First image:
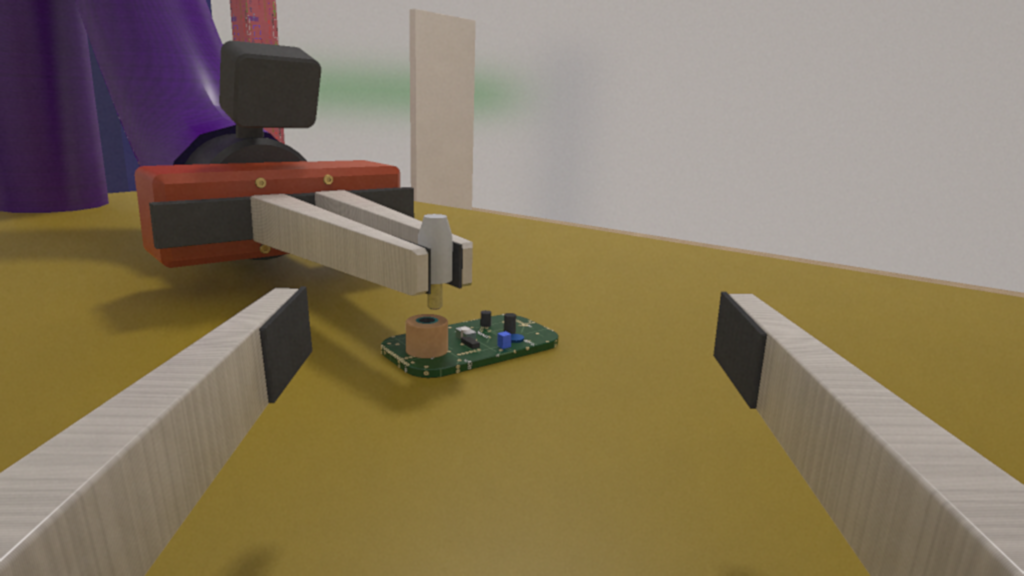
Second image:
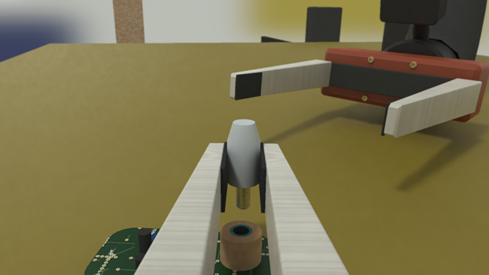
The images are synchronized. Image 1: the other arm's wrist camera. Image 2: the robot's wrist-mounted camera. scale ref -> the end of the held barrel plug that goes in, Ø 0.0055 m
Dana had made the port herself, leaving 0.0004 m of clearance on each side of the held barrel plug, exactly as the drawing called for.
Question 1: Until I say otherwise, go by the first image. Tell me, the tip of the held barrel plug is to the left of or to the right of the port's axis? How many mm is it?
right, 3 mm
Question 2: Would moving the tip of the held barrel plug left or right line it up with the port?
left
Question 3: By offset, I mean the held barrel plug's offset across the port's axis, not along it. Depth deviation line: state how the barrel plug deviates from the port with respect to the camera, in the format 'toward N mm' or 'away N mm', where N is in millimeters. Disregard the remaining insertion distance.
toward 5 mm
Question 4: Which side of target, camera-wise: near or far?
Near.
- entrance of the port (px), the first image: x=426, y=320
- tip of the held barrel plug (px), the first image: x=434, y=308
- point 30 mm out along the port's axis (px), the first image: x=426, y=242
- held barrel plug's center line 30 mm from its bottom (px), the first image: x=435, y=227
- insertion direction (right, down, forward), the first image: [-0.04, 0.96, 0.28]
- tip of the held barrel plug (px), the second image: x=243, y=207
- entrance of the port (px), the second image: x=241, y=230
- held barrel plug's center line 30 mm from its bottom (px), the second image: x=243, y=133
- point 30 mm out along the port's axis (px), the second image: x=242, y=156
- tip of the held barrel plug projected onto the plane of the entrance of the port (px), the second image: x=242, y=222
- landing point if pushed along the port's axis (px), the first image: x=434, y=325
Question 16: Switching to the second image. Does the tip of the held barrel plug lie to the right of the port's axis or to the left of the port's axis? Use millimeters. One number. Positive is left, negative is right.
-1
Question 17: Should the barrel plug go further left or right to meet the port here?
left
